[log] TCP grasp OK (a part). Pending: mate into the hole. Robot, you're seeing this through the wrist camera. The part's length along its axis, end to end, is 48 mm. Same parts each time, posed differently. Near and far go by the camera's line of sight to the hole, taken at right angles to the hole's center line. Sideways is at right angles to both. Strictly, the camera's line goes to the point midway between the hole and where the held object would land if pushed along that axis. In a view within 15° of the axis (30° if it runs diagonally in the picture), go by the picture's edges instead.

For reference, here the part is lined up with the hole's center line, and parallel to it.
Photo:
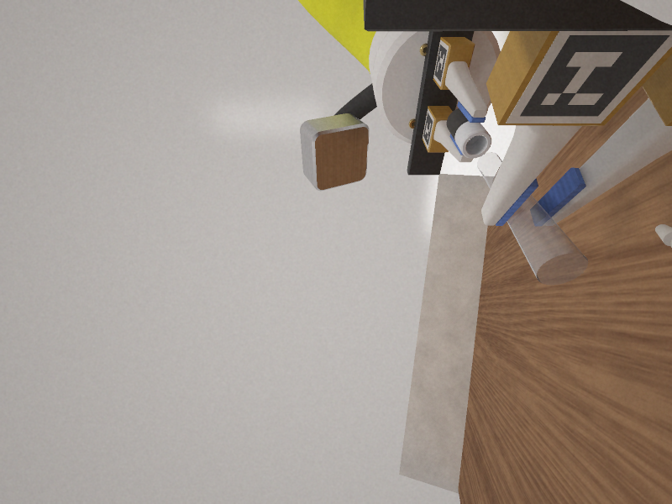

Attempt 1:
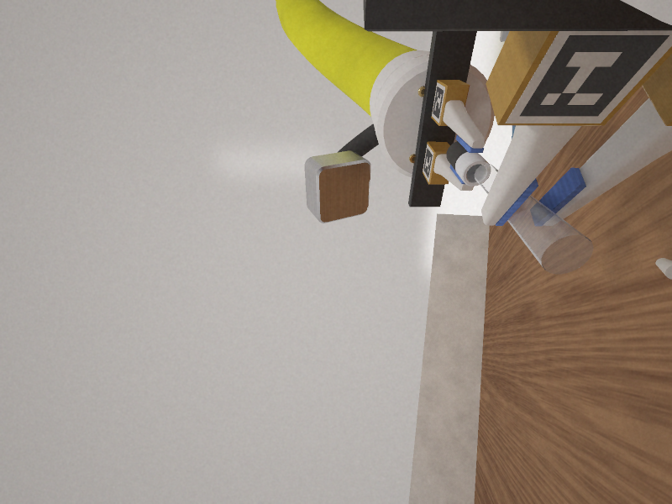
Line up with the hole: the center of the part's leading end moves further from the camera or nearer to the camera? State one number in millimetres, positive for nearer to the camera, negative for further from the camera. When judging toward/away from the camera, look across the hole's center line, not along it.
-4
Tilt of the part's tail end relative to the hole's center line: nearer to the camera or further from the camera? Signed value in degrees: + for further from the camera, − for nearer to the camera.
-2
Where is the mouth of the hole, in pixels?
(476, 173)
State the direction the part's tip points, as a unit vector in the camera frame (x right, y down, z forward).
[0.03, -0.56, 0.83]

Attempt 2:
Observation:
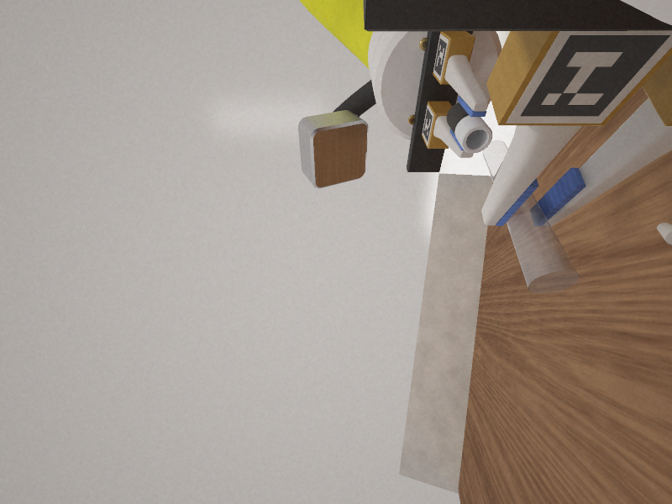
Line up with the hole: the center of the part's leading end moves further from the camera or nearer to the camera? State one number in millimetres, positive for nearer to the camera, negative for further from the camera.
-1
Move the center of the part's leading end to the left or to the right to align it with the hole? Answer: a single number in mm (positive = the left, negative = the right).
2
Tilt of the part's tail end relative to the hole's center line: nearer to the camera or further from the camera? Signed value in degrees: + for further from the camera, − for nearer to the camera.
7
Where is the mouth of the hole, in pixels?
(477, 140)
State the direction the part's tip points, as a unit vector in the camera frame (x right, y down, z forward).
[0.02, -0.81, 0.59]

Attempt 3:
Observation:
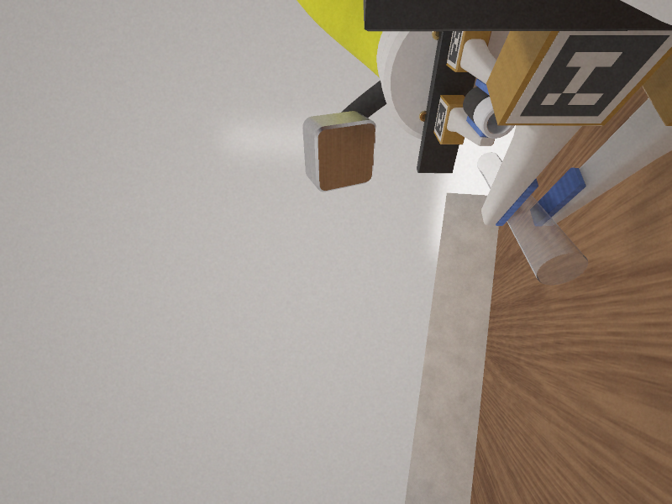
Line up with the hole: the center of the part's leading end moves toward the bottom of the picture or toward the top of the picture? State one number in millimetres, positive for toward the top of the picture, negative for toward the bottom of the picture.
12
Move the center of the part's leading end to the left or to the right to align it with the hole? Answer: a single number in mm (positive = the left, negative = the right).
-1
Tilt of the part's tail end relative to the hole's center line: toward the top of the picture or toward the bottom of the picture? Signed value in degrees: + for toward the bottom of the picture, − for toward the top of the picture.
4
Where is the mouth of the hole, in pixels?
(499, 122)
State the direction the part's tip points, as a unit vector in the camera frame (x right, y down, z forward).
[0.02, -0.69, 0.73]

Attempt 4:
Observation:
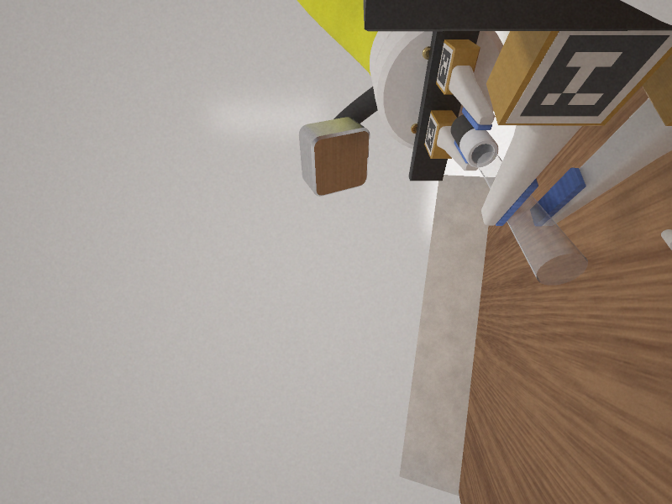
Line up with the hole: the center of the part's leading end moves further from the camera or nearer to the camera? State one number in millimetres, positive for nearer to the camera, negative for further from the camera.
0
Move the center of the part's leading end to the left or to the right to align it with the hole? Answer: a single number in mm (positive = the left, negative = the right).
0
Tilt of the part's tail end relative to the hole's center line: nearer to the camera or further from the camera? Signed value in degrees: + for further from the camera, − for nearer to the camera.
0
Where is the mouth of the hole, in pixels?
(482, 154)
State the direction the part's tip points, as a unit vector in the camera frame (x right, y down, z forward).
[0.02, -0.69, 0.72]

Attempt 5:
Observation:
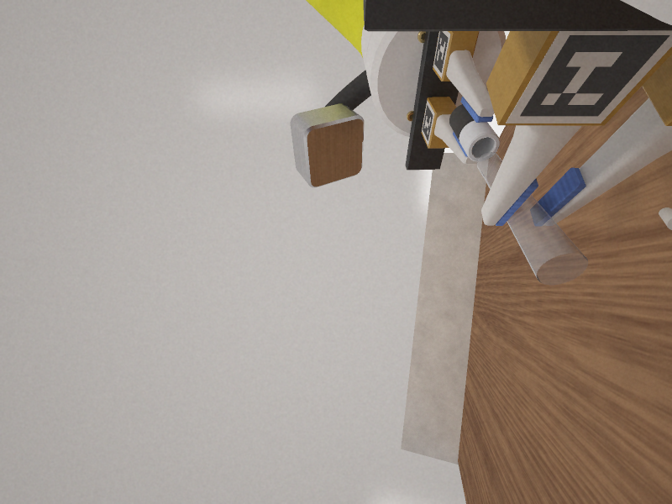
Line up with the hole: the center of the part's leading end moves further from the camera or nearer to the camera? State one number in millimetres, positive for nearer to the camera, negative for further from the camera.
3
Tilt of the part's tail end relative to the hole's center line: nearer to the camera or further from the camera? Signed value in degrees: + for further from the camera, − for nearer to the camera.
-4
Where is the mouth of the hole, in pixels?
(483, 148)
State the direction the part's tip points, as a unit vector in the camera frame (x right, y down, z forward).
[0.02, -0.69, 0.73]
